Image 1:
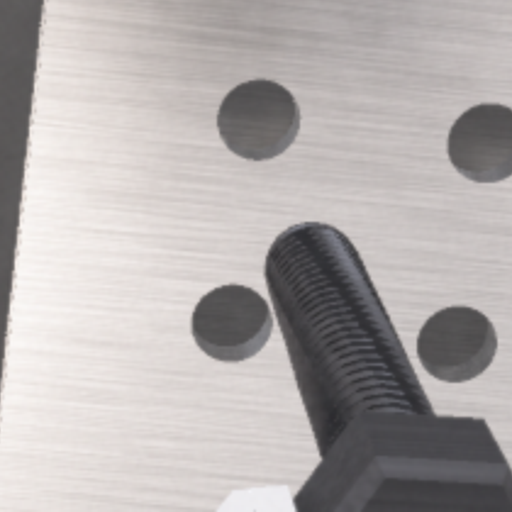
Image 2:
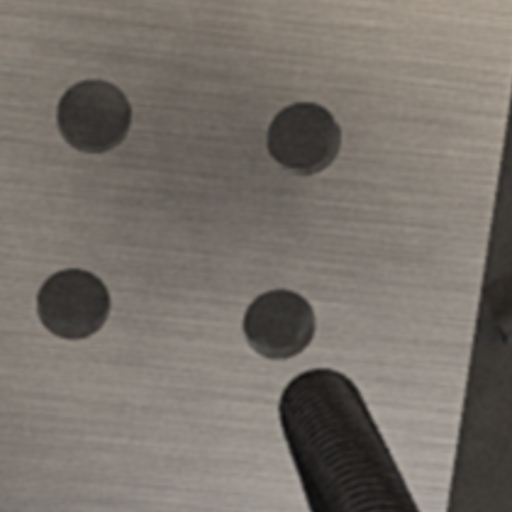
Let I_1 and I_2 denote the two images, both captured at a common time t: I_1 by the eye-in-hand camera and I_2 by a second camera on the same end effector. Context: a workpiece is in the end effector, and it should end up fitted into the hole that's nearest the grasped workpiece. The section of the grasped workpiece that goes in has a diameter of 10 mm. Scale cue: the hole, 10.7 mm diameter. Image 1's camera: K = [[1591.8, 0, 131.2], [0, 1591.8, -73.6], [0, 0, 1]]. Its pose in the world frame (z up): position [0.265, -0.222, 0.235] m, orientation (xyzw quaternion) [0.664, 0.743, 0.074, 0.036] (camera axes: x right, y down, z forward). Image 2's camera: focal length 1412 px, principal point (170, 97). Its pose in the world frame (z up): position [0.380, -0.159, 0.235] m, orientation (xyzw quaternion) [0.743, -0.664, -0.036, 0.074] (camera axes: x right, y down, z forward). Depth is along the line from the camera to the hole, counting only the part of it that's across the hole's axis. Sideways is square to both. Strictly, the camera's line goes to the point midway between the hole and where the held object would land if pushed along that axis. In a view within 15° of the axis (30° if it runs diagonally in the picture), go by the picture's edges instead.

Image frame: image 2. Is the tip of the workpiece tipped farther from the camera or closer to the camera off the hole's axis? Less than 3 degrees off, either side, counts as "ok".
ok
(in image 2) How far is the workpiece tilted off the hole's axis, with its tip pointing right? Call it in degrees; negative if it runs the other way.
-1
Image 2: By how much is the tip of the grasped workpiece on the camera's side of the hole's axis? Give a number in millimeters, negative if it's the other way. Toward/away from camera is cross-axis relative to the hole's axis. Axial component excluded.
3.5
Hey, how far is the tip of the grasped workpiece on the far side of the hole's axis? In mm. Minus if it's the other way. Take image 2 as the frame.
-3.5
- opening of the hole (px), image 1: (258, 120)
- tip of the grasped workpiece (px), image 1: (311, 266)
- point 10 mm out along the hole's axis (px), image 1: (269, 143)
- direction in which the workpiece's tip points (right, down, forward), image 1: [-0.03, -0.15, 0.99]
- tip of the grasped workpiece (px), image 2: (319, 406)
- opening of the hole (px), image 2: (279, 324)
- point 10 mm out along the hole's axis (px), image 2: (288, 347)
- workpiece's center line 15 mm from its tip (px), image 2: (342, 460)
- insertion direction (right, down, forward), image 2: [-0.04, -0.16, 0.99]
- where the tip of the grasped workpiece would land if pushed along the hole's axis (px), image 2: (277, 300)
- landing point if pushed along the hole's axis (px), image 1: (261, 147)
